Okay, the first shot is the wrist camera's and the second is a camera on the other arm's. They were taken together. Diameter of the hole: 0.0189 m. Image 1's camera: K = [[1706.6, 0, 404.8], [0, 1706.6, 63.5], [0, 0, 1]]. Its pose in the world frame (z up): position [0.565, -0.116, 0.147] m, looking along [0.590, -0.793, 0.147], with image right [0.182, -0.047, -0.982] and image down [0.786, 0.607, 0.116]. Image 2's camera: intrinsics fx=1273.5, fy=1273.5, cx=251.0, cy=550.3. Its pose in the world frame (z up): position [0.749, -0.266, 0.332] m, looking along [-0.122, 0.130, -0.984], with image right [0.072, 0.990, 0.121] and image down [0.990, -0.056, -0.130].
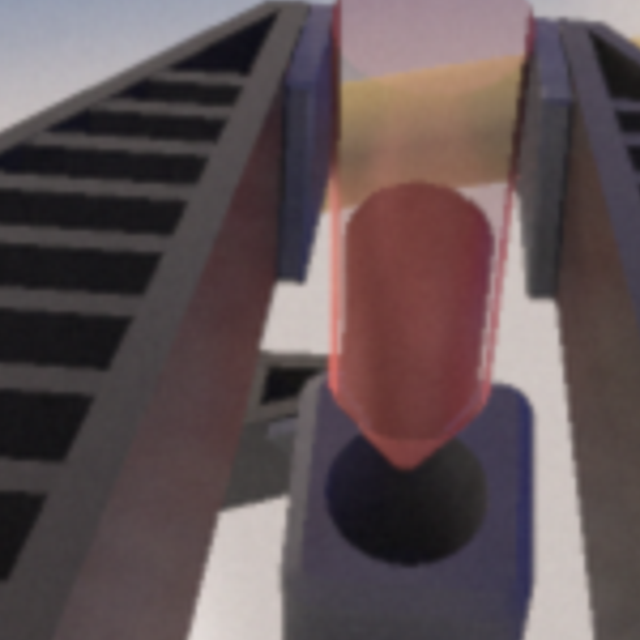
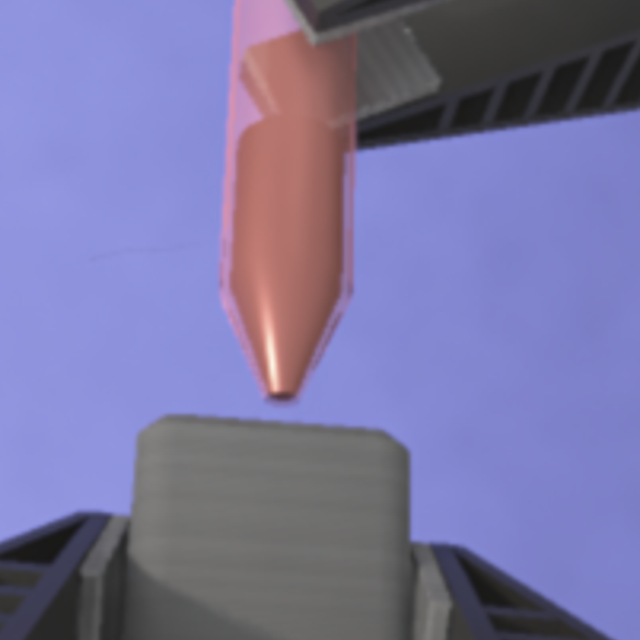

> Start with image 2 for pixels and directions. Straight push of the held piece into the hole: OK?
Yes. It's lined up and straight, so slide it straight in.
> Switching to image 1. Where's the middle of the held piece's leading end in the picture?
(405, 450)
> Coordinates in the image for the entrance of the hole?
(407, 491)
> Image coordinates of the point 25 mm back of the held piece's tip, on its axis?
(414, 316)
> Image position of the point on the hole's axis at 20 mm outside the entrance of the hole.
(415, 392)
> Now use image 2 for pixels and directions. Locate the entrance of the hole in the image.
(280, 464)
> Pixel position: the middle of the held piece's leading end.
(282, 399)
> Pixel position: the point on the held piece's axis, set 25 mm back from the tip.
(287, 228)
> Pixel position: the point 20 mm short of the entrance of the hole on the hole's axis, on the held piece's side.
(284, 321)
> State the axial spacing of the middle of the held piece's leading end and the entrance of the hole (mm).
8.5 mm
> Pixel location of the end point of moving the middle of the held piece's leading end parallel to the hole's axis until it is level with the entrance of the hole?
(280, 462)
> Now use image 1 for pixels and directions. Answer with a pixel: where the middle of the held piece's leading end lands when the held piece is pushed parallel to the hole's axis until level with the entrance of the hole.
(402, 490)
